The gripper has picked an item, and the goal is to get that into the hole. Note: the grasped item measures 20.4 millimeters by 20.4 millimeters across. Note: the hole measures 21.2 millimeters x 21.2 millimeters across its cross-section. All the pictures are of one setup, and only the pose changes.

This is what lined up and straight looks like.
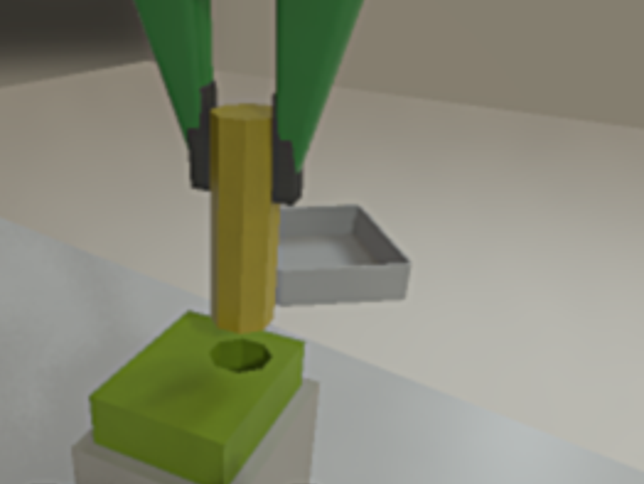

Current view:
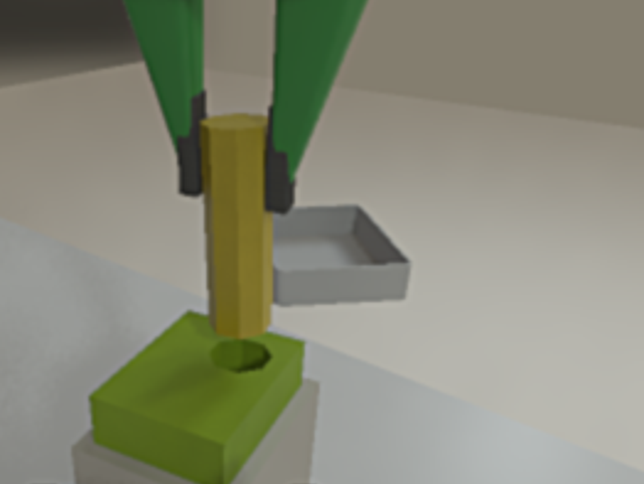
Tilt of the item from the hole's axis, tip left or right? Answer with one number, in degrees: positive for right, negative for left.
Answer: +2.4

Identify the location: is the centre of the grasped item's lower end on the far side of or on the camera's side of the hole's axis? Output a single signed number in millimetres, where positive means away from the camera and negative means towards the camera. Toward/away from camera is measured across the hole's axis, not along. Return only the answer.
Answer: +2.0

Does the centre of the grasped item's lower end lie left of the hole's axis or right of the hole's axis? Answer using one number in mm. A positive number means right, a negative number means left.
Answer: -0.5

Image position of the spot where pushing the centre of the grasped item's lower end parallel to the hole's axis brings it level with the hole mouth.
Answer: (239, 351)

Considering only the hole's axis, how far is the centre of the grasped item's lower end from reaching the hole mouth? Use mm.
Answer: 11.9 mm

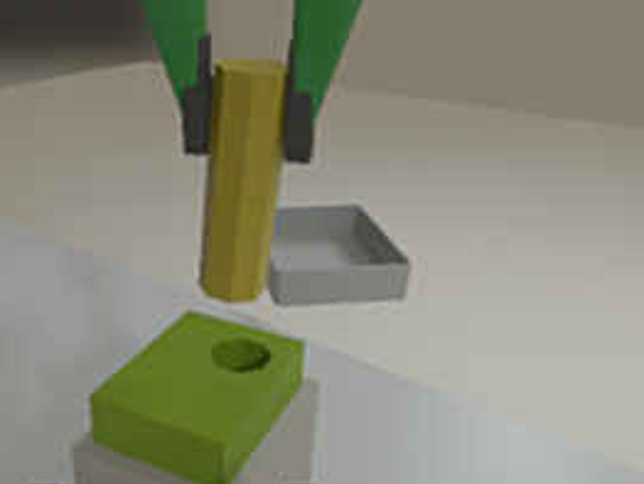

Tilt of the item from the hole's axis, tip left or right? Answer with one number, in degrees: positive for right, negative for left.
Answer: -4.1

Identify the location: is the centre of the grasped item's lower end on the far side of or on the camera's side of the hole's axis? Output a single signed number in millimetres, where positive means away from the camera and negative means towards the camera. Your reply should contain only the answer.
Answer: -4.7

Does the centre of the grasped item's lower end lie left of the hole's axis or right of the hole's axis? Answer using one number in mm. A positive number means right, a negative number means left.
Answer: -3.6

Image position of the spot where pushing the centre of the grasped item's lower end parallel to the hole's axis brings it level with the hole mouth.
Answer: (229, 362)

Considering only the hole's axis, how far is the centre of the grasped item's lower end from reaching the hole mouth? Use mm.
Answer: 29.4 mm
